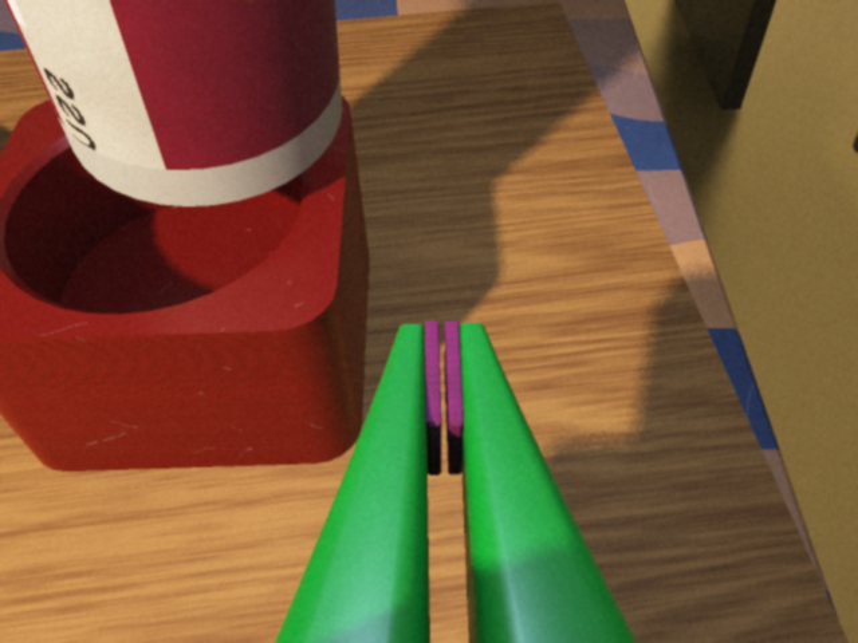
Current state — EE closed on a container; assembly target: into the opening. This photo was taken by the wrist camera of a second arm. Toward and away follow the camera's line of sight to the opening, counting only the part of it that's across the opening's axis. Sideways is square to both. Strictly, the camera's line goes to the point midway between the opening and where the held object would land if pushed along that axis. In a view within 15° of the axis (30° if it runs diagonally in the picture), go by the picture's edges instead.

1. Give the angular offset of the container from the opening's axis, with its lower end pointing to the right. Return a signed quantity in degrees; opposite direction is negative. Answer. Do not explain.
-2

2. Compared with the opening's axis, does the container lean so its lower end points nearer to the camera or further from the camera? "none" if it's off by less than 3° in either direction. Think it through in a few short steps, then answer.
If it were straight, the container would be seen about 56° from end-on
It's seen about 50° from end-on
Its back end leans 56 - 50 = 6° nearer to the camera, so its lower end points further from the camera
Answer: Further

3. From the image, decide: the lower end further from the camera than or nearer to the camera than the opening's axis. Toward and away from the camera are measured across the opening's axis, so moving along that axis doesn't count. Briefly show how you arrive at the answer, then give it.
Lower end at (209, 113), opening at (154, 194)
Gap along the axis ≈ 12.0 mm
Pushed straight in, it lands at (222, 154)
Its miss has a component of 21.2 px further from the camera
Scale that way ≈ 2.61 px/mm
Offset = 21.2 / 2.61 = 8.1 mm
Answer: Further

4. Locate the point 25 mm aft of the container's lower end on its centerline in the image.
(186, 20)

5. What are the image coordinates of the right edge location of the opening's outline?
(295, 155)

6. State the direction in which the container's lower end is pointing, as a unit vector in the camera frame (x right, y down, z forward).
[-0.05, 0.56, 0.83]

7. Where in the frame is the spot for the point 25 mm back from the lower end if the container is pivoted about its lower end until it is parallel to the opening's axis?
(180, 14)
